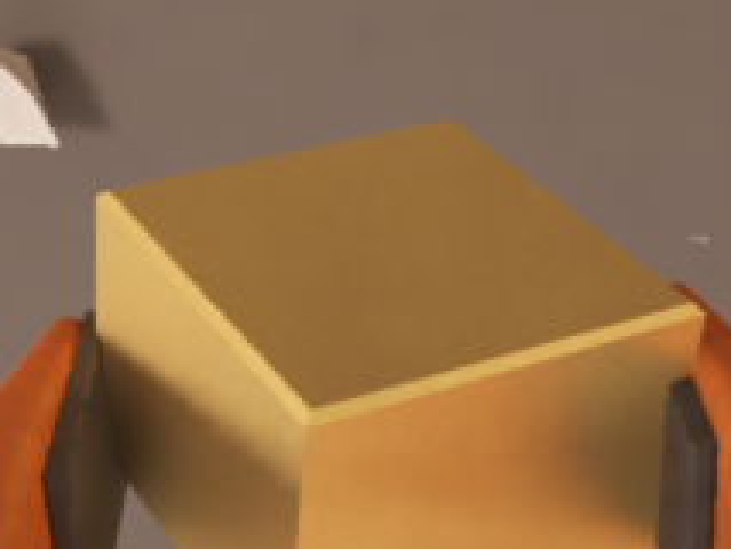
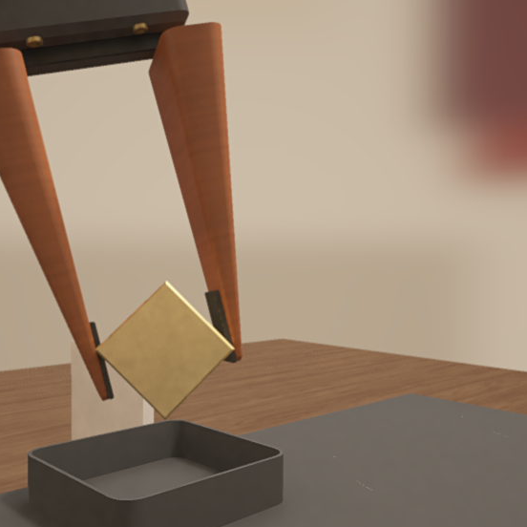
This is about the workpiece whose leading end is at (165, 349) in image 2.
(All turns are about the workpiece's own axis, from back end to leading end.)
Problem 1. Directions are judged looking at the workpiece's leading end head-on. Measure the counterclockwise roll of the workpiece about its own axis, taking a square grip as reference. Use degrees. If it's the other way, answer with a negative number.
29

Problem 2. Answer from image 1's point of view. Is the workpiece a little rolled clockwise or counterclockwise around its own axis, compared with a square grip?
counterclockwise
